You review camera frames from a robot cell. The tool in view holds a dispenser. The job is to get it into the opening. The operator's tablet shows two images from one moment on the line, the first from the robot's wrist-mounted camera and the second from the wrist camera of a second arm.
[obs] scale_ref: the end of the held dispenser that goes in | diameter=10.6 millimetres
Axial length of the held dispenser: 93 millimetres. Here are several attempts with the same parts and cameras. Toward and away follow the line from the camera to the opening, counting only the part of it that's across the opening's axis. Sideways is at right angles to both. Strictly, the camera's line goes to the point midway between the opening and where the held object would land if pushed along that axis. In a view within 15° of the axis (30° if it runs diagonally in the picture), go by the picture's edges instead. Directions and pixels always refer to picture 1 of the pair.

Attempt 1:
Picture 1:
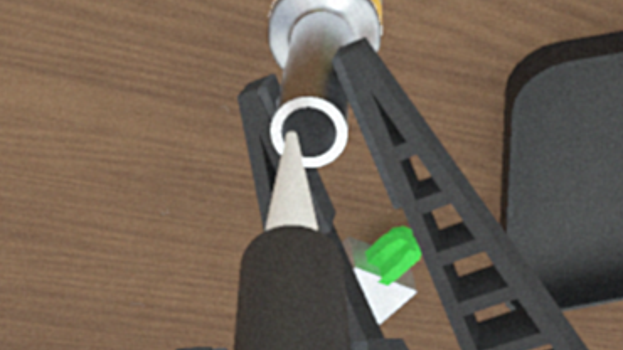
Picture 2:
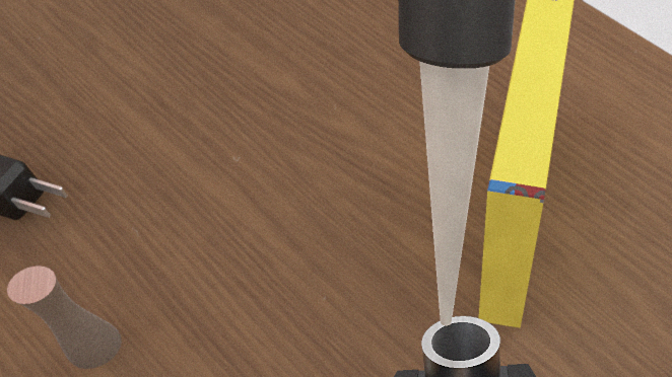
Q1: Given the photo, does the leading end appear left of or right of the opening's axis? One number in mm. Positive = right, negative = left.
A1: -3.3
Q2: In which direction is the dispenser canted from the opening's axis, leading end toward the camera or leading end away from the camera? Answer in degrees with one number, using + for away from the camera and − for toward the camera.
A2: 2
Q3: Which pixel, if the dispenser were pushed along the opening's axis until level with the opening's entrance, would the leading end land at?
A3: (292, 129)
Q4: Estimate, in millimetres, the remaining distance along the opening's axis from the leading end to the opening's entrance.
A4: 3.3 mm

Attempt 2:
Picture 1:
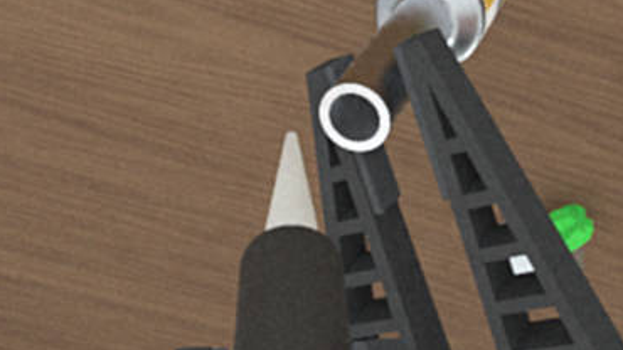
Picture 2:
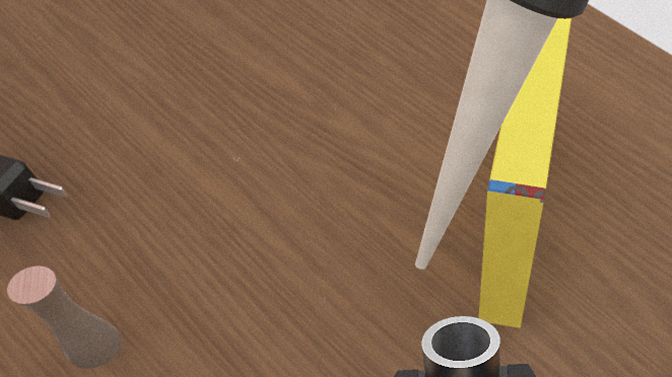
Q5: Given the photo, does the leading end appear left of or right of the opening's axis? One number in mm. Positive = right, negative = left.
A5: -7.8
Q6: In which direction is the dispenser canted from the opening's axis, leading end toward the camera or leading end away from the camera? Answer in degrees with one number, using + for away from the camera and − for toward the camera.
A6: 16
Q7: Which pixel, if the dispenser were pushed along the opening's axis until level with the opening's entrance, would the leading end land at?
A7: (316, 105)
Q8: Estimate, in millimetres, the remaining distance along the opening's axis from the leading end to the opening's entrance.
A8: 14.8 mm

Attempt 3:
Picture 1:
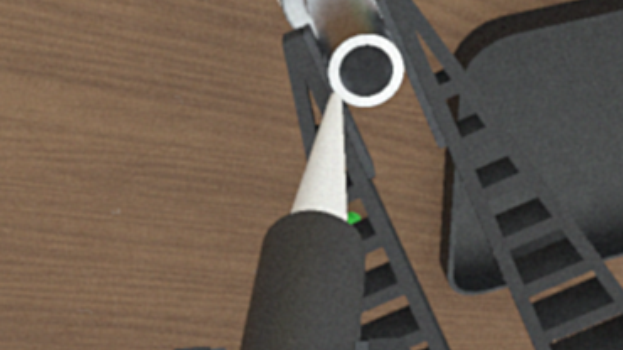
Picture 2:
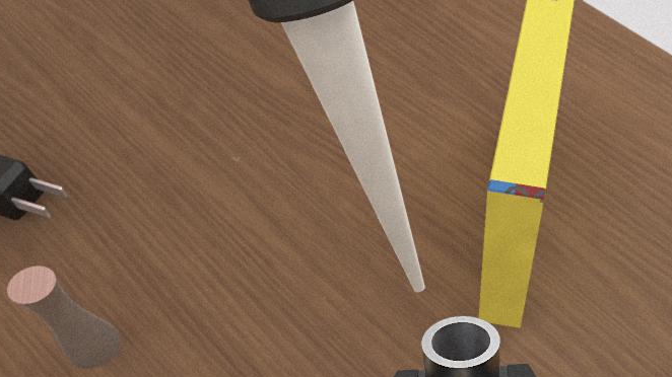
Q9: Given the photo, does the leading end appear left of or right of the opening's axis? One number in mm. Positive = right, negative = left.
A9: -7.4
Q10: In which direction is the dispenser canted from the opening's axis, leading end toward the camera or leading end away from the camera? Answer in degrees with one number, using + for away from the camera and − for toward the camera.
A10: -3
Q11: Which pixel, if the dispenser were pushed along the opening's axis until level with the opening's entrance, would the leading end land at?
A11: (329, 77)
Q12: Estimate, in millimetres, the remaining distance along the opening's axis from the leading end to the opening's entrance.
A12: 11.5 mm
